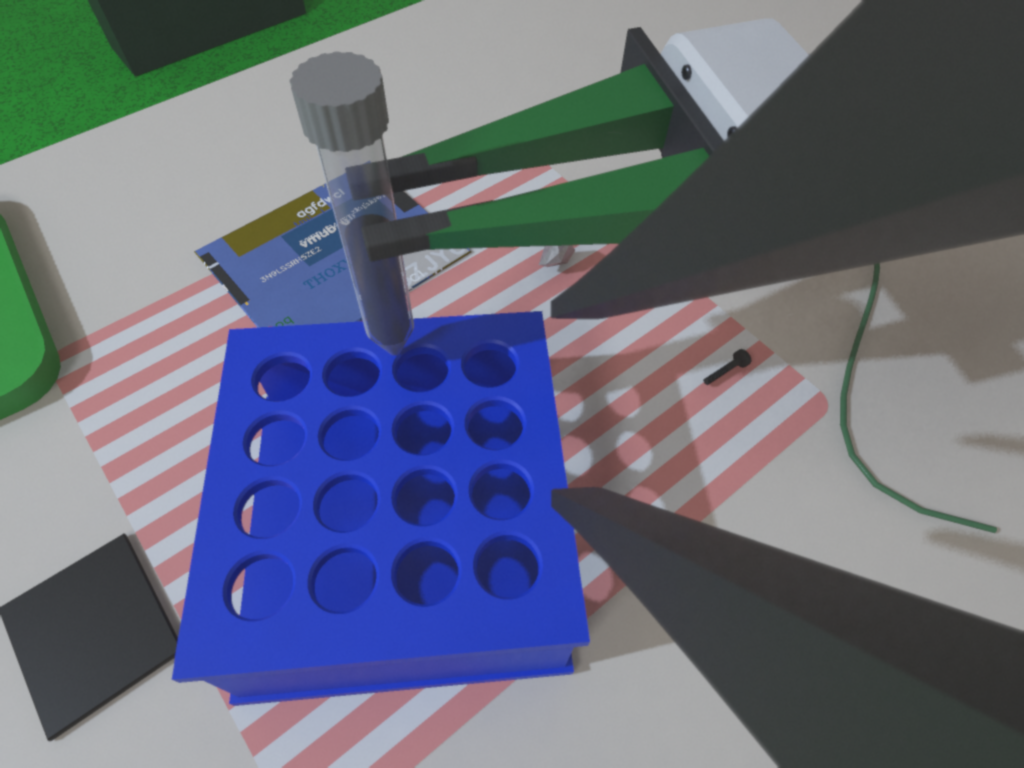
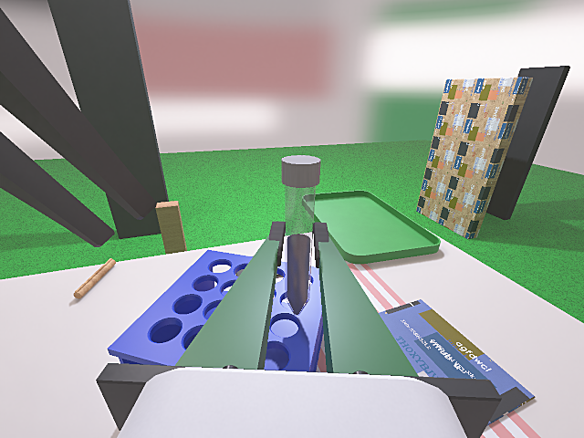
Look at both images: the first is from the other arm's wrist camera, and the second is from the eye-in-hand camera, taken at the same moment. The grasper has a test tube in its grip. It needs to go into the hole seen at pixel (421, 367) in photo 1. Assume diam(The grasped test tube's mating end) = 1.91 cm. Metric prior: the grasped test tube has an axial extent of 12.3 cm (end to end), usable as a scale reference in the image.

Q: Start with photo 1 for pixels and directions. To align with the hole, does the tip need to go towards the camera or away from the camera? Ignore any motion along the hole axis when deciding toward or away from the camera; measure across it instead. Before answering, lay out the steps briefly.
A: Photo 1: tip at x=395, y=350, hole at x=421, y=367
Photo 2: tip at x=296, y=313, hole at x=284, y=324
Let g be the gap along the axis, d the offset away from photo 1's camera, and s the offset to the right in photo 1
s ≈ -9.4 mm
In photo 1 it looks 8.4 mm out along the axis: 0.56 g + 0.83 d + 0.02 s = 8.4
In photo 2 it looks 7.9 mm out along the axis: 0.68 g - 0.1 d - 0.72 s = 7.9
Solving: g = 2.9 mm, d = 8.4 mm
=> towards

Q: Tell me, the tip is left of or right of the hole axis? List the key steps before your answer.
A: Tip at x=395, y=350, hole at x=421, y=367
Gap along the axis ≈ 2.9 mm
Pushed straight in, it lands at x=396, y=354
Its miss has a component of 22.8 px left
Scale that way ≈ 2.43 px/mm
Offset = 22.8 / 2.43 = 9.4 mm
=> left

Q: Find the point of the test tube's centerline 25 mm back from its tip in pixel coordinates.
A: x=387, y=313

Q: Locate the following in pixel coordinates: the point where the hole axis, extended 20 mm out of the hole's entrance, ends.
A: x=416, y=338

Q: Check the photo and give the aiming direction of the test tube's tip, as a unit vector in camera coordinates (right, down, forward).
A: [-0.02, 0.54, 0.84]

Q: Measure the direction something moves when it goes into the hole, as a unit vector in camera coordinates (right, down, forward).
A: [-0.02, 0.54, 0.84]

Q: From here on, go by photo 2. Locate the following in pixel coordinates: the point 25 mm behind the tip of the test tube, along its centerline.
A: x=297, y=288

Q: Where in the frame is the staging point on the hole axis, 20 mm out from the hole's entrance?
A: x=284, y=304

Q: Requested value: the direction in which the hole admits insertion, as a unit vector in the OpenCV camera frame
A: [-0.01, 0.90, 0.43]

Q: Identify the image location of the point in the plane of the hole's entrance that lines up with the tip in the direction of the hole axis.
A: x=296, y=316
